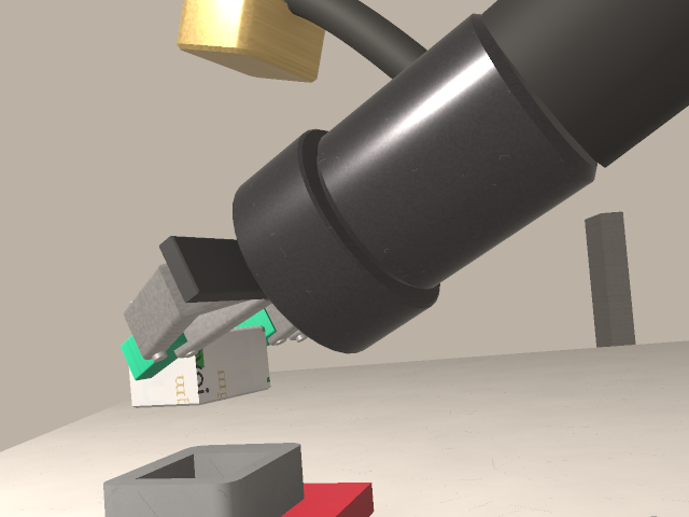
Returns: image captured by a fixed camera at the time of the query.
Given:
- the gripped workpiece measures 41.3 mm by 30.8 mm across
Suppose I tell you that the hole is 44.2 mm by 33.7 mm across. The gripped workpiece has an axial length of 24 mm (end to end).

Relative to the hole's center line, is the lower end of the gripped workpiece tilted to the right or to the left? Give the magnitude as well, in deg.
right, 2 degrees
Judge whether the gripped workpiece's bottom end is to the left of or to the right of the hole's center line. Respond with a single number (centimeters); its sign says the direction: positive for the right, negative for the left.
0.01
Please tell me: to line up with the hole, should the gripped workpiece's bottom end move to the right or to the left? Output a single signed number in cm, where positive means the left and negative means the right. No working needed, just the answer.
0.01
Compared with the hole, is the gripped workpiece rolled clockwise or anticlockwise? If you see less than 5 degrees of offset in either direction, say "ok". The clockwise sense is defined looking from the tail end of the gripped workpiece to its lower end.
clockwise
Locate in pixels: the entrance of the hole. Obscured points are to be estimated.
[208, 464]
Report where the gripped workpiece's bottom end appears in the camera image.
[204, 398]
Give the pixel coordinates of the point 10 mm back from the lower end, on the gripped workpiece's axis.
[201, 371]
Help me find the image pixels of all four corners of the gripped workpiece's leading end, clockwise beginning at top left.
[135, 408], [208, 392], [267, 389], [199, 405]
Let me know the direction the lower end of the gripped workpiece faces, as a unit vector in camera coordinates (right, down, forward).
[0.10, 0.99, -0.07]
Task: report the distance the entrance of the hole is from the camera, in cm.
30.7 cm
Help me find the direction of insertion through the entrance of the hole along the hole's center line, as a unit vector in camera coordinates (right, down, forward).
[0.08, 1.00, -0.06]
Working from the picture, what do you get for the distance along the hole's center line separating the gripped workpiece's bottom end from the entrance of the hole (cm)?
2.39 cm
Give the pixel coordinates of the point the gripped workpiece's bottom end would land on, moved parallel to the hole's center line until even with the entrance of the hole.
[208, 464]
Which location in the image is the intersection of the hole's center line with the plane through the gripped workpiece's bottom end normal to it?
[203, 398]
